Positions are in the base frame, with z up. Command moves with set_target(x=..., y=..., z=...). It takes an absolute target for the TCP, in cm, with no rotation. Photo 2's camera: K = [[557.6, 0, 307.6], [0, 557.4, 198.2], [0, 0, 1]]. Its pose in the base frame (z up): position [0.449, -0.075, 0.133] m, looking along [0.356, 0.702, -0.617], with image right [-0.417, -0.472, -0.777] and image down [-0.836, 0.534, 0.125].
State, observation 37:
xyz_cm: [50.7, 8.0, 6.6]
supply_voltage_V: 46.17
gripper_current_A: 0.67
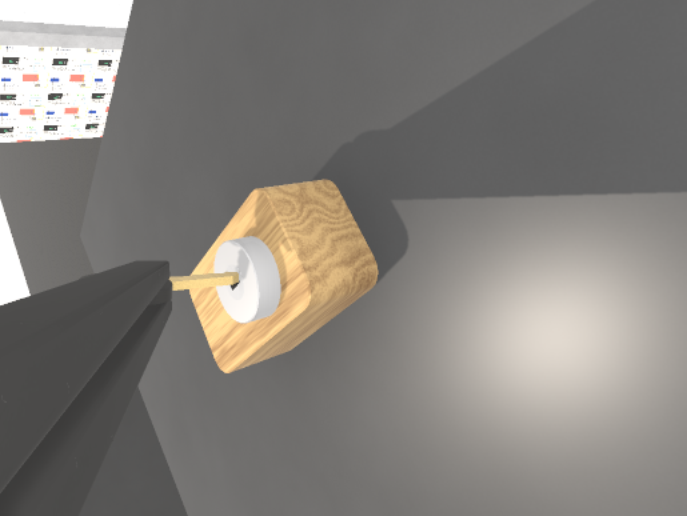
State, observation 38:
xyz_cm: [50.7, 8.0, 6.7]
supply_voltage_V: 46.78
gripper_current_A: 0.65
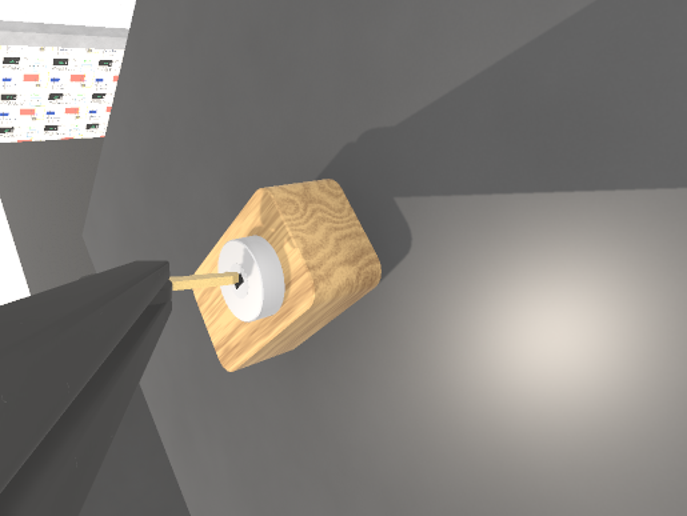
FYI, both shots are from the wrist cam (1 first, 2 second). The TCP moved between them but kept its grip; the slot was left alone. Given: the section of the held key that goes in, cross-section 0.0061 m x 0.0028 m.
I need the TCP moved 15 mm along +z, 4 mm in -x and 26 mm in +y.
set_target(x=50.3, y=10.6, z=8.2)

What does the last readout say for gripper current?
0.65 A
